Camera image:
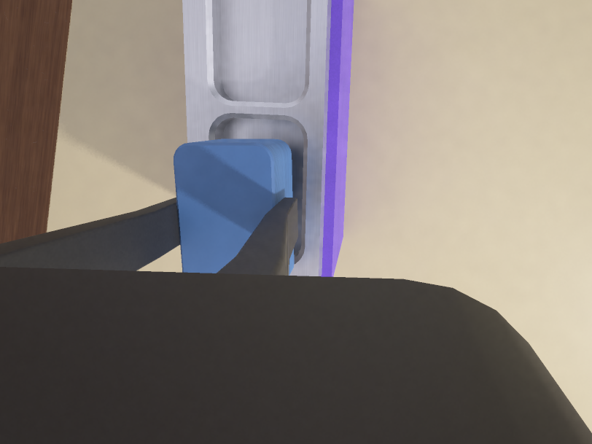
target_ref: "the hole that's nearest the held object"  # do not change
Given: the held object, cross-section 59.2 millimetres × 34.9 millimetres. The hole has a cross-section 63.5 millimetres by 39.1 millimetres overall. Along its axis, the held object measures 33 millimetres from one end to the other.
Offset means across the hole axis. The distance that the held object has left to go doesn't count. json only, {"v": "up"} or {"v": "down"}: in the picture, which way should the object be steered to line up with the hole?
{"v": "up"}
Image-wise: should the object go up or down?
Up
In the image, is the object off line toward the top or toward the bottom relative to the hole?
Toward the bottom
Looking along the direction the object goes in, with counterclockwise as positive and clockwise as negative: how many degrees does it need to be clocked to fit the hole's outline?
-2°
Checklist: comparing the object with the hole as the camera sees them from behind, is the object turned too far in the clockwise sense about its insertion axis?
No
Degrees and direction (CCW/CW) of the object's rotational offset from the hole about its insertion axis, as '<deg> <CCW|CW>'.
2 CCW
